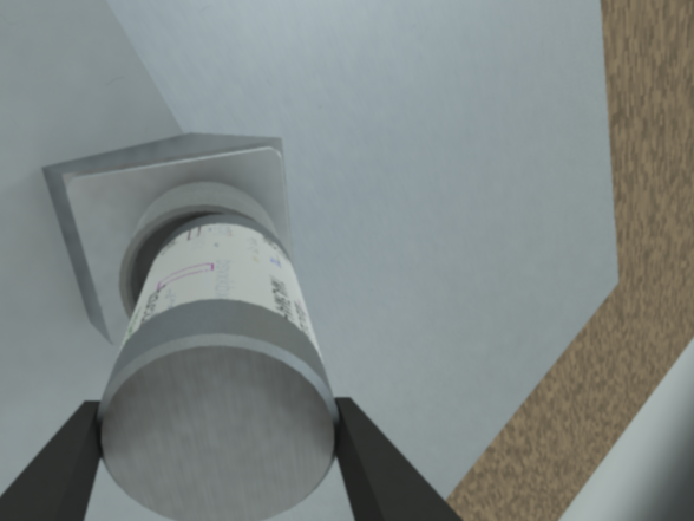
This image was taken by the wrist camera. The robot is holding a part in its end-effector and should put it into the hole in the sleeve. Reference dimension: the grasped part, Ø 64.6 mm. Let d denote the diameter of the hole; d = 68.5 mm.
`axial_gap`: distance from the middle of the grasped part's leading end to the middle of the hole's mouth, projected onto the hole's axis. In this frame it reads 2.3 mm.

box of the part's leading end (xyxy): [156, 217, 289, 341]
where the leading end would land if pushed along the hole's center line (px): [222, 281]
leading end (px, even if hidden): [222, 283]
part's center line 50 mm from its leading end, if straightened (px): [224, 336]

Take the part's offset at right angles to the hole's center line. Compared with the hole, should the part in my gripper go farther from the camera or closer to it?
It should go farther from the camera.

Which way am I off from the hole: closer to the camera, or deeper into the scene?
Closer to the camera.
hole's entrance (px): [205, 288]
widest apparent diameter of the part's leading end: 133 px
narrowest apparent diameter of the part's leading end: 123 px

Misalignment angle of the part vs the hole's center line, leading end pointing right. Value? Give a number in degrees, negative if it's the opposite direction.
1
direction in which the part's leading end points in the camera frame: [0.00, -0.45, 0.89]
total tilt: 1°
